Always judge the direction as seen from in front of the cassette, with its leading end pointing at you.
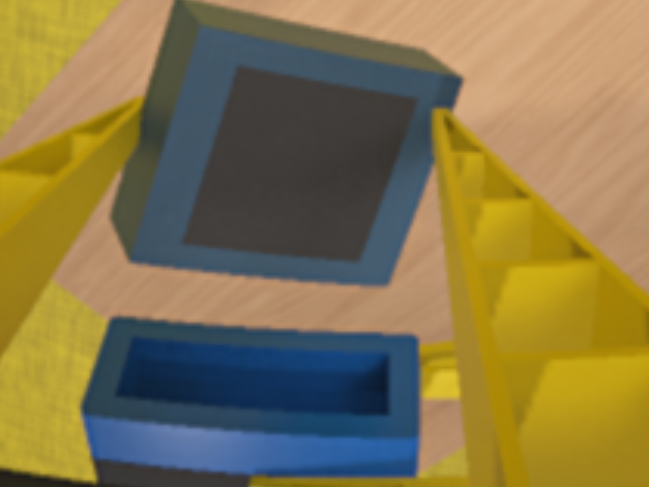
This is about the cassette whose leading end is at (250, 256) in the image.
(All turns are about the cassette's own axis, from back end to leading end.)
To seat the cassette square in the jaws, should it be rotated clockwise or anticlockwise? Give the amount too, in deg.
27° anticlockwise
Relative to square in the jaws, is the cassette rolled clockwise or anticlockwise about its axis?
Clockwise
